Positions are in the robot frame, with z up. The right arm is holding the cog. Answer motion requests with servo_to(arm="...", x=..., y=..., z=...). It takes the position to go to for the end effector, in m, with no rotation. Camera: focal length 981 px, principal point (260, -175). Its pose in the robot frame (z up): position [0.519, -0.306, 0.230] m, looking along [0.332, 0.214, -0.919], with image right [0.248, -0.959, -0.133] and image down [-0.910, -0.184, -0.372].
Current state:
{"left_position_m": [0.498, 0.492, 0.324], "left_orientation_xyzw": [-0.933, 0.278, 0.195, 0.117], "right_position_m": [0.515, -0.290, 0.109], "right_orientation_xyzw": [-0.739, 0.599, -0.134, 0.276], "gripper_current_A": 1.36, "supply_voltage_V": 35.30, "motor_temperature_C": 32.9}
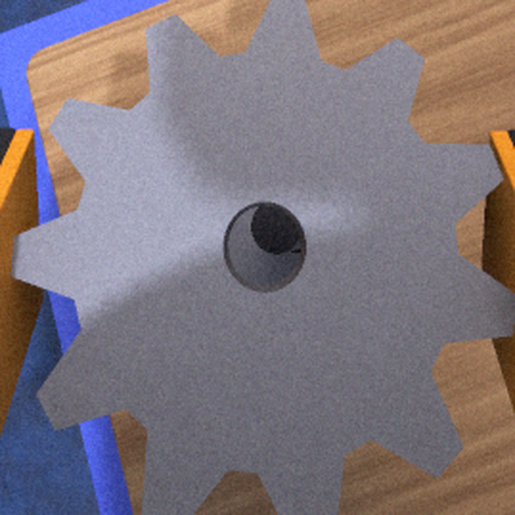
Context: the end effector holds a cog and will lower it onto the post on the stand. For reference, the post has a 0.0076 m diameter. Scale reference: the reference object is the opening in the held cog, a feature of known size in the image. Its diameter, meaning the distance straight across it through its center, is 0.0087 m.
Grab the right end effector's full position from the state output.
[0.515, -0.290, 0.109]
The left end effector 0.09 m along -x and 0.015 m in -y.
servo_to(arm="left", x=0.408, y=0.477, z=0.324)
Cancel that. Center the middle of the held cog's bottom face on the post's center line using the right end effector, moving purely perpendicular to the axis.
servo_to(arm="right", x=0.516, y=-0.287, z=0.109)
